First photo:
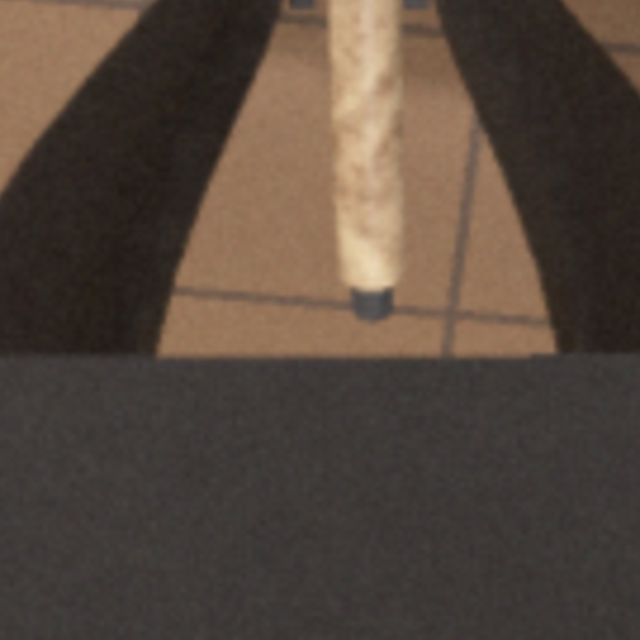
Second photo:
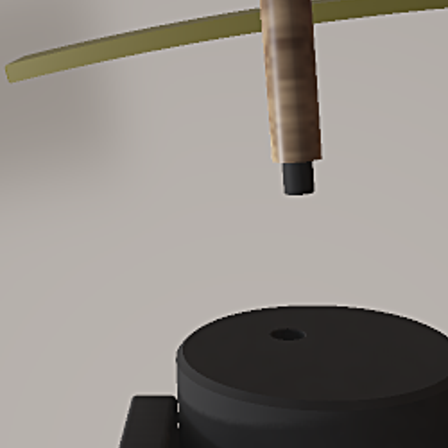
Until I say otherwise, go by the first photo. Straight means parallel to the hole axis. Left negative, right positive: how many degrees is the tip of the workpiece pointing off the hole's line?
2°
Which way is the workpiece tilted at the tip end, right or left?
Right
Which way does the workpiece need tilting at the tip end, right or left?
Left
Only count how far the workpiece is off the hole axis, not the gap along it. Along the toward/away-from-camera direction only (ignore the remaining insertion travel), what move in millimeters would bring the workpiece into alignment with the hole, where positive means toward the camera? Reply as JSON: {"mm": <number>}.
{"mm": 1.4}
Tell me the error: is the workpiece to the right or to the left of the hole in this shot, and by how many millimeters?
To the left, 2.7 millimeters
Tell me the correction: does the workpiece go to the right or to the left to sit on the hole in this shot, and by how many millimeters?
To the right, 2.7 millimeters
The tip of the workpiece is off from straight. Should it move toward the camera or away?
toward
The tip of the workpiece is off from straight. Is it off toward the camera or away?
away
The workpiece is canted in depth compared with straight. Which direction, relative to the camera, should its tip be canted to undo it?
Toward the camera
